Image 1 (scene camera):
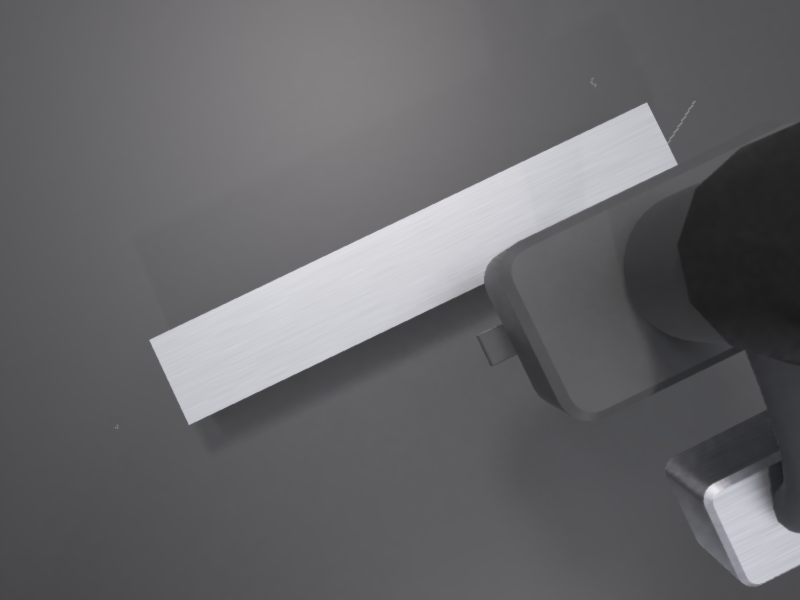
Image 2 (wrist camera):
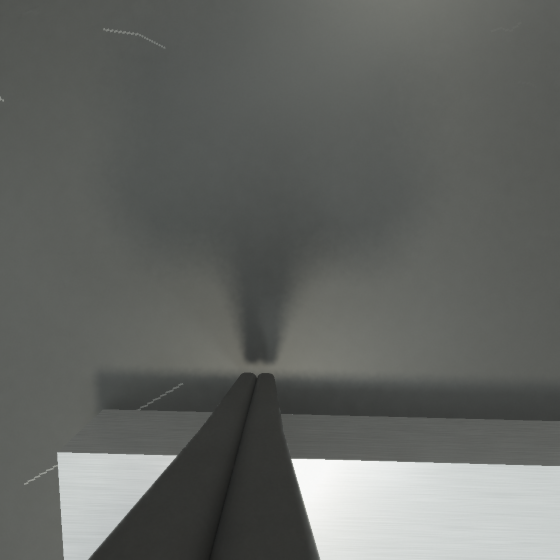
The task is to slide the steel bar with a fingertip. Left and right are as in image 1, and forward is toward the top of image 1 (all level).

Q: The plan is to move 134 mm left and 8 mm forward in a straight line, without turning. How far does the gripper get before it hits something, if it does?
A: About 25 mm
